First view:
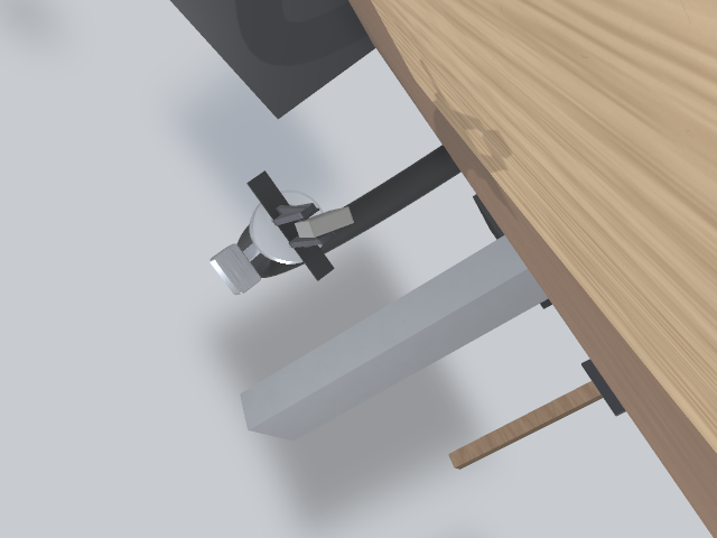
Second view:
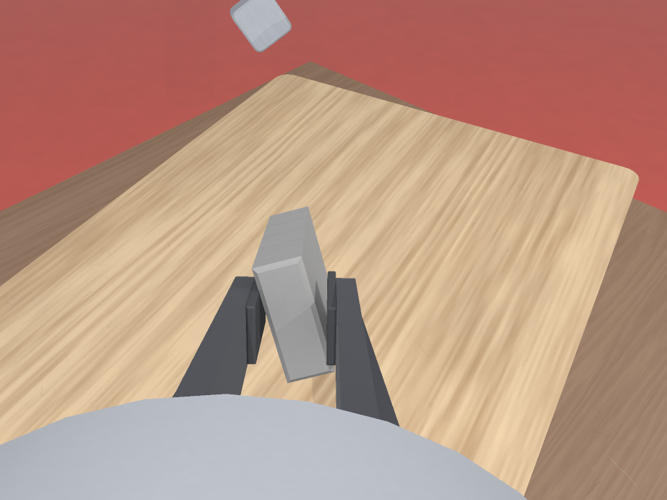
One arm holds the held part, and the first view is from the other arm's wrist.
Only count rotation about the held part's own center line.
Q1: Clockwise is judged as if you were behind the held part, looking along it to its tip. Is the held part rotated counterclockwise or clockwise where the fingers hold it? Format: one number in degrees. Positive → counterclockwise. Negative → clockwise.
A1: 16

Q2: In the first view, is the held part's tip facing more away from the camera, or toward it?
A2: Toward
